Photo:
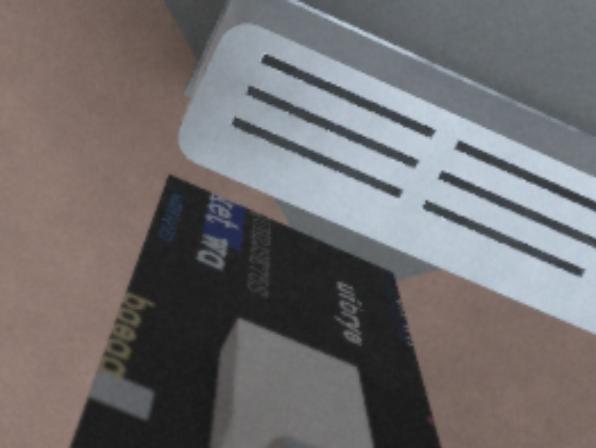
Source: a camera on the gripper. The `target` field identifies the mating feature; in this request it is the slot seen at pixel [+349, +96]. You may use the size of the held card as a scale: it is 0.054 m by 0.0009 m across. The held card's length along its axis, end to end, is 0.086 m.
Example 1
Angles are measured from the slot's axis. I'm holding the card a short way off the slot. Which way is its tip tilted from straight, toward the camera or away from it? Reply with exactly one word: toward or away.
away

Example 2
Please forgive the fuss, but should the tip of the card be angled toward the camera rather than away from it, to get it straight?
Yes

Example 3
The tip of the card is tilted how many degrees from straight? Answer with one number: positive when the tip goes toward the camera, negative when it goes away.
-2°

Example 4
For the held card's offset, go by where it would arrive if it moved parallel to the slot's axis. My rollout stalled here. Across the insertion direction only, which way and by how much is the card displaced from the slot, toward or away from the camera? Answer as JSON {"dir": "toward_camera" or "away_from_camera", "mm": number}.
{"dir": "away_from_camera", "mm": 4.8}

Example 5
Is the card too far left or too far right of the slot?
left

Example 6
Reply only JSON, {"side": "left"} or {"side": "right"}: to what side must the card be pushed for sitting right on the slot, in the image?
{"side": "right"}

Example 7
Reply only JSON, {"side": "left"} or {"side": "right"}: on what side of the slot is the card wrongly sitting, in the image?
{"side": "left"}
